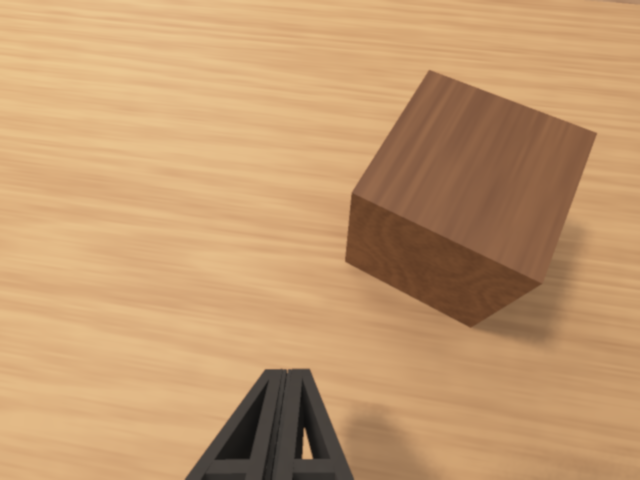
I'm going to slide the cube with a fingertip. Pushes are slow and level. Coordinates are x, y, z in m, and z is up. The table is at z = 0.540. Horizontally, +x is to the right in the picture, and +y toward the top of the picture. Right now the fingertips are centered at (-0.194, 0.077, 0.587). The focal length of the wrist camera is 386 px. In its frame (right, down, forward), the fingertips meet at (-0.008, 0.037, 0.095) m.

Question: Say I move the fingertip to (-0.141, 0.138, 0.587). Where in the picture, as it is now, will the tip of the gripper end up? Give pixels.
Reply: (467, 177)

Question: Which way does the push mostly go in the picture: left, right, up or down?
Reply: up

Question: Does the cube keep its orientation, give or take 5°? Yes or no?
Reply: Yes

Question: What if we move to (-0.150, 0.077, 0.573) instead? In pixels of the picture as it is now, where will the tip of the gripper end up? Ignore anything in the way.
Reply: (450, 394)

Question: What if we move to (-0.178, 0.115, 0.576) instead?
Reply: (345, 264)
